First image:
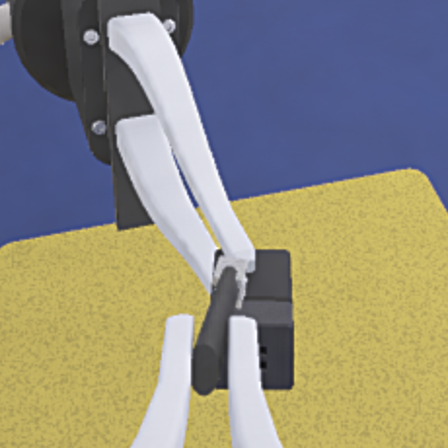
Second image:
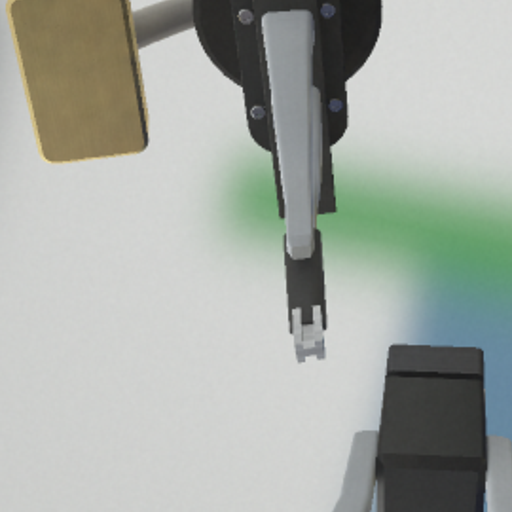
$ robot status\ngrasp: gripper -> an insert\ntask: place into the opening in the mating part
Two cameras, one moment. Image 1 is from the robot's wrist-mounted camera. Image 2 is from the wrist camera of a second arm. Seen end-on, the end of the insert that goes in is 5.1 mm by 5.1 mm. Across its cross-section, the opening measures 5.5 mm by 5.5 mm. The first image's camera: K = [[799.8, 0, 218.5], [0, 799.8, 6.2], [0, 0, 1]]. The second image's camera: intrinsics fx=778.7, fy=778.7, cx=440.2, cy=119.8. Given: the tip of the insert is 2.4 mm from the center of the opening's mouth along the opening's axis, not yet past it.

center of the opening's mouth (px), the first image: (251,358)
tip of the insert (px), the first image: (233,270)
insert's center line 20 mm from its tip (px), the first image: (216,328)
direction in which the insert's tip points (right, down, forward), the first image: [0.15, -0.13, 0.98]
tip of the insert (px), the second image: (310,351)
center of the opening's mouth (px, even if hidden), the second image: (434,379)
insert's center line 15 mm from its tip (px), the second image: (305,291)
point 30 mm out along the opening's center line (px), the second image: (439,271)
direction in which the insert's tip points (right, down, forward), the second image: [0.19, 0.54, -0.82]
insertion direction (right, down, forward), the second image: [-0.02, 0.46, -0.89]
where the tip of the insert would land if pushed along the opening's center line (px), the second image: (307,361)
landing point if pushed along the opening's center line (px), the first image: (233,261)
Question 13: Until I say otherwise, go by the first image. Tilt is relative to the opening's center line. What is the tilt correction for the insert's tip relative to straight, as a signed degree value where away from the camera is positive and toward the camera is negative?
-12°
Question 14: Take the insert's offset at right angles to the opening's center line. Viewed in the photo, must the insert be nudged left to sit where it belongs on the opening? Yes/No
No
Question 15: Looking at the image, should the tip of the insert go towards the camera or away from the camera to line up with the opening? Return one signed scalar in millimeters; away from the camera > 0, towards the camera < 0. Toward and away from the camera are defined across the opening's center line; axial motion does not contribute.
22.2
